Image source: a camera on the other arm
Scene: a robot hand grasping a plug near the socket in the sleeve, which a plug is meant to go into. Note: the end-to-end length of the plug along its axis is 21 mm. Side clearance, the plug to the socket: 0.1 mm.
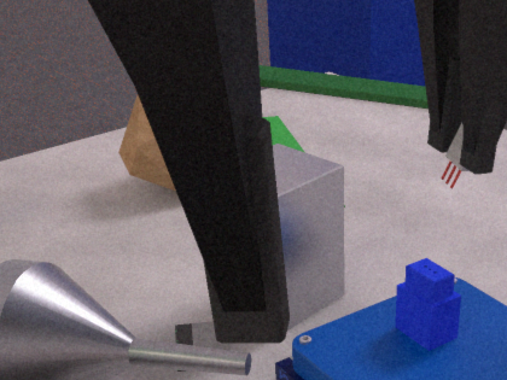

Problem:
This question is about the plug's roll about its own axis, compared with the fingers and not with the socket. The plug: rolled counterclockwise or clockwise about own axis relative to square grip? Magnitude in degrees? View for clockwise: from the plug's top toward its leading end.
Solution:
Unclear from this view: somewhere between 0 degrees and 30 degrees counterclockwise. A closer look or another angle would help.
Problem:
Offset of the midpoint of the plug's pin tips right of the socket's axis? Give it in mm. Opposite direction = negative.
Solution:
+3.5
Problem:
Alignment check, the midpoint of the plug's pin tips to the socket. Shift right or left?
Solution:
Left
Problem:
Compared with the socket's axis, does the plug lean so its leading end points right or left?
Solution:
Left
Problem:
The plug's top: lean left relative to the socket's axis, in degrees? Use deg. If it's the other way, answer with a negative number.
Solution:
-22
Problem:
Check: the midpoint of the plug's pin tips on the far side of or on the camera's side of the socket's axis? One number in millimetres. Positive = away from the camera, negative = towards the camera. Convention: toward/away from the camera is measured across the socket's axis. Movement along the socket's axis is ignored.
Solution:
+3.1
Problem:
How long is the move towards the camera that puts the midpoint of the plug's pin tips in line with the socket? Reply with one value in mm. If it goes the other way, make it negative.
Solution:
+3.1
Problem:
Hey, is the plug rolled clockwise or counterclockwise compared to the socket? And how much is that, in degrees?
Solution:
Unclear from this view: somewhere between 21 degrees clockwise and 9 degrees counterclockwise. I'd look again from closer, or from another side.
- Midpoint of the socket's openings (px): [430, 269]
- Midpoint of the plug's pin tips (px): [446, 183]
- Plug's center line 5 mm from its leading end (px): [453, 170]
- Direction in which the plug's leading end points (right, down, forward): [-0.41, 0.75, 0.52]
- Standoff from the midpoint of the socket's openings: 30.3 mm
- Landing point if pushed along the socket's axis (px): [440, 265]
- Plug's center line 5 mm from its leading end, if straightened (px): [447, 168]
